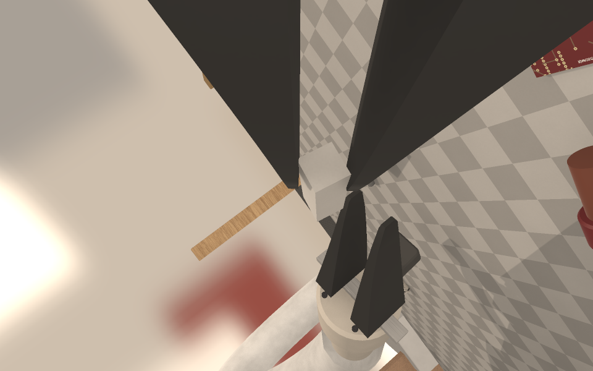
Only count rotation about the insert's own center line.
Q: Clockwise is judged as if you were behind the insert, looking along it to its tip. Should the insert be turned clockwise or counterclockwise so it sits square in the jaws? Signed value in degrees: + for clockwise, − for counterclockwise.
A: +30
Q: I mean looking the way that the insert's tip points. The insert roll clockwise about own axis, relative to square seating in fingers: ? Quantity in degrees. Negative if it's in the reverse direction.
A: -30
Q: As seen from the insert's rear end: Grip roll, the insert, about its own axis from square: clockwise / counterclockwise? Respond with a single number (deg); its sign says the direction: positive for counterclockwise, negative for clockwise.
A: +30
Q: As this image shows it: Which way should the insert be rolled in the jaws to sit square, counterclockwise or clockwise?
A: clockwise
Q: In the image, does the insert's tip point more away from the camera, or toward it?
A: away
